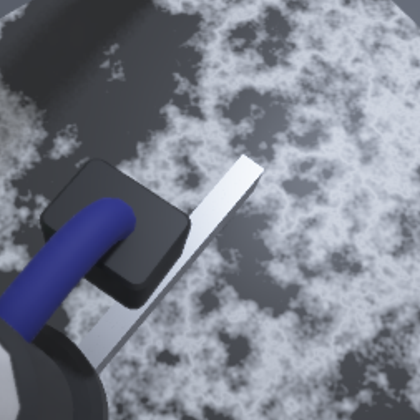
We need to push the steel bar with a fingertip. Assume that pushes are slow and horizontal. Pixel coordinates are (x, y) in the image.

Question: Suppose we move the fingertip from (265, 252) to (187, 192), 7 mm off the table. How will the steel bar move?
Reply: It slides, and turns counterclockwise by about 25° (seen from above).
